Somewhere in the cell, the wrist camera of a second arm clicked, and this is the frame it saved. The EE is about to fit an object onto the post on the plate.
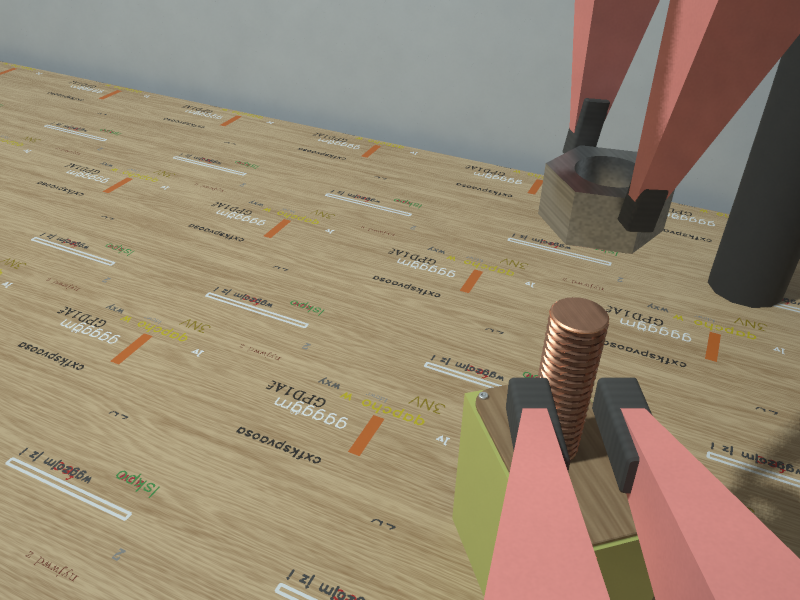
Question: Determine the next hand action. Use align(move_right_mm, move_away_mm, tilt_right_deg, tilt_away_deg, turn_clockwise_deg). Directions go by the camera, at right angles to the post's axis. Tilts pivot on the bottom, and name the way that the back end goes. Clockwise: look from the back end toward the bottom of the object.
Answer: align(-0.1, -0.1, 0, 0, 0)
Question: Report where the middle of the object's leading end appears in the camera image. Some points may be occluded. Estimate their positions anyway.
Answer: (599, 222)
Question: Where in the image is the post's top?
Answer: (579, 313)
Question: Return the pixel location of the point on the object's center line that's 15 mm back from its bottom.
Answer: (607, 185)
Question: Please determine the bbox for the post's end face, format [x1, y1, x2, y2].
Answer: [552, 297, 607, 330]
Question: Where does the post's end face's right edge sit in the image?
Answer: (607, 319)
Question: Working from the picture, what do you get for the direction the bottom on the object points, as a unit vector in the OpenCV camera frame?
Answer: [-0.02, 0.81, 0.59]
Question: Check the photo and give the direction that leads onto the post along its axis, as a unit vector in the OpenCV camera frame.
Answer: [-0.02, 0.81, 0.59]
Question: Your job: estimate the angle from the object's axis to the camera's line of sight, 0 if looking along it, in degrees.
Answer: 62
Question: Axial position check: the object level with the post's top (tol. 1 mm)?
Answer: No
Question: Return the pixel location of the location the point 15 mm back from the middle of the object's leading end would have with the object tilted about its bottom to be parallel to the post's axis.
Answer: (607, 185)
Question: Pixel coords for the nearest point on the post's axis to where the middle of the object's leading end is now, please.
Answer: (599, 222)
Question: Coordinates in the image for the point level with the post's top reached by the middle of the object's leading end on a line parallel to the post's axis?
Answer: (580, 313)
